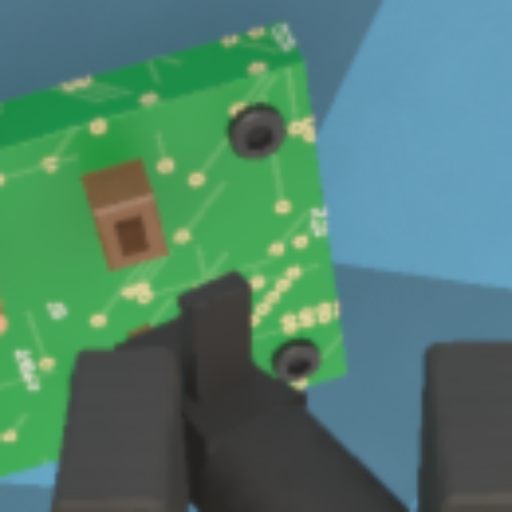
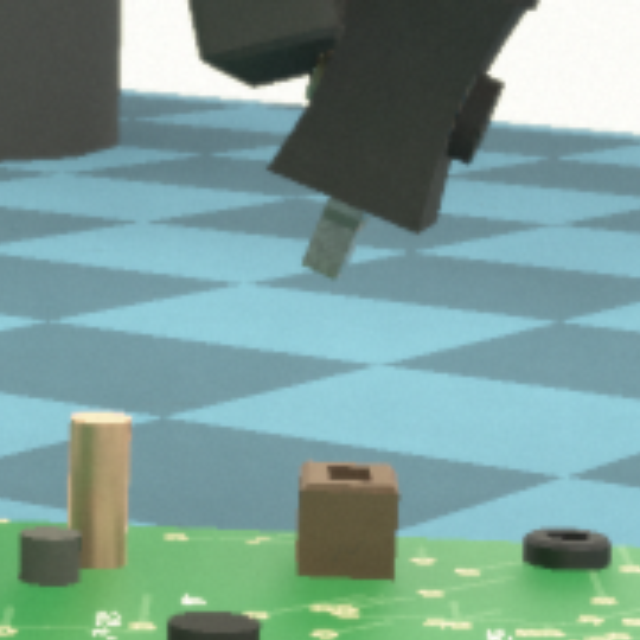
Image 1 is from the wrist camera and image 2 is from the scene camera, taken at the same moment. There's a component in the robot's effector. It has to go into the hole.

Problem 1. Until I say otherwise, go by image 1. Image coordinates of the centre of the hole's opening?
[132, 236]
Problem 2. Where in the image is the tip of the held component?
[138, 344]
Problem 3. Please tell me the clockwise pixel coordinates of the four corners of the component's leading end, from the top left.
[125, 332], [148, 322], [151, 357], [129, 367]
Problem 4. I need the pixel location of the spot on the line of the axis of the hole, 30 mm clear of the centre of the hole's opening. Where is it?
[211, 478]
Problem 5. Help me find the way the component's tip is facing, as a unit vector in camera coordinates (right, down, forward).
[-0.57, -0.60, 0.57]
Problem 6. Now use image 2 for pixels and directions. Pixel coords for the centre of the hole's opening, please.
[349, 473]
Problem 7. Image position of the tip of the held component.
[322, 269]
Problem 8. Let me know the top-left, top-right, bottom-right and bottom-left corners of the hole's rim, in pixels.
[327, 465], [369, 467], [371, 481], [328, 479]
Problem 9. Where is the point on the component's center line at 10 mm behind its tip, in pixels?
[390, 110]
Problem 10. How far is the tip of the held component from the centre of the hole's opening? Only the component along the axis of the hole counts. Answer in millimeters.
12.3 mm
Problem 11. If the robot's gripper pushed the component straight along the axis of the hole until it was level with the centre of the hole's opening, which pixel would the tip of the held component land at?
[310, 475]
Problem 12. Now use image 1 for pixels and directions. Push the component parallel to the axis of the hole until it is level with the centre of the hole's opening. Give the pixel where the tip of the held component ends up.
[110, 253]
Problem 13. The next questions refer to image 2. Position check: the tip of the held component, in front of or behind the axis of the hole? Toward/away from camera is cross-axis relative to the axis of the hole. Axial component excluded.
In front
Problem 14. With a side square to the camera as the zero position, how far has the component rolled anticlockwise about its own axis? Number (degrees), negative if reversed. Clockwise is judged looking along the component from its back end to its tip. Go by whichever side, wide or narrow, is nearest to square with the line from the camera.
-5
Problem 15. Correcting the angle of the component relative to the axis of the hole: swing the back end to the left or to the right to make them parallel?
Left
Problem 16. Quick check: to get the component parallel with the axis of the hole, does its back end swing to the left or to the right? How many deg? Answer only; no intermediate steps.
Left, 20°
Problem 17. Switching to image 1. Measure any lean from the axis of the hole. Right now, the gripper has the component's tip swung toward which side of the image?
Left
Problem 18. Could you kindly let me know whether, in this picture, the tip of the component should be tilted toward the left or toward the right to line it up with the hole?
The tip should be tilted toward the right.
